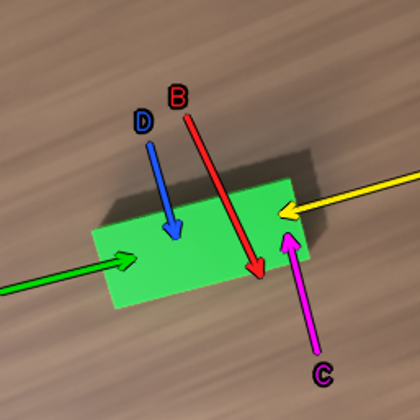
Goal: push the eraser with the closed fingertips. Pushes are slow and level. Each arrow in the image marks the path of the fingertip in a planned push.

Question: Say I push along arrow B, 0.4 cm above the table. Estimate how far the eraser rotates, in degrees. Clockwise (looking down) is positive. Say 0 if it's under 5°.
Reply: 50
